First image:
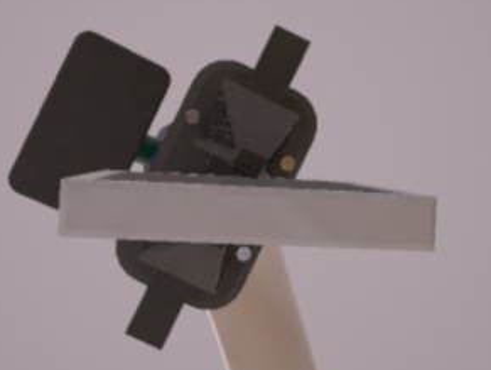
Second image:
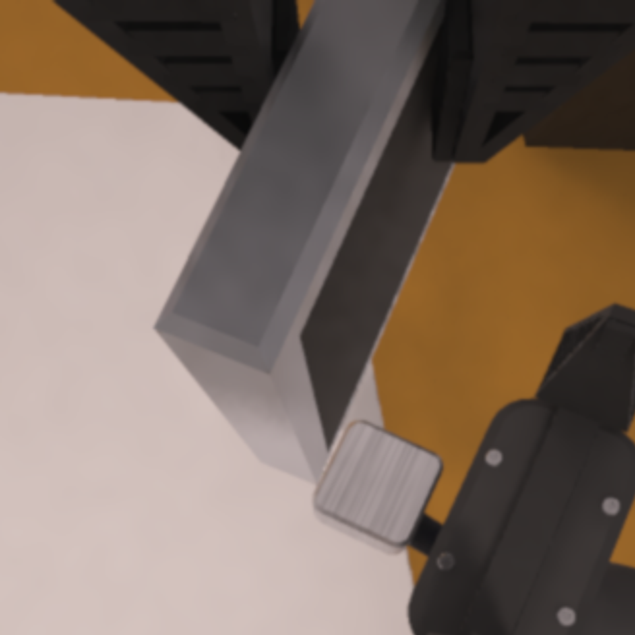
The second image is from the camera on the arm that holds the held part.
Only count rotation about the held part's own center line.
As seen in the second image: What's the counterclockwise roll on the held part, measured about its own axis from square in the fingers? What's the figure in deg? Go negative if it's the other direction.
-23
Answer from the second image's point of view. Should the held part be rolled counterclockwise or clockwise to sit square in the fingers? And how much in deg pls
Counterclockwise, 23°
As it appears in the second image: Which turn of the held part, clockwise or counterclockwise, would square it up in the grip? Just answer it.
Counterclockwise
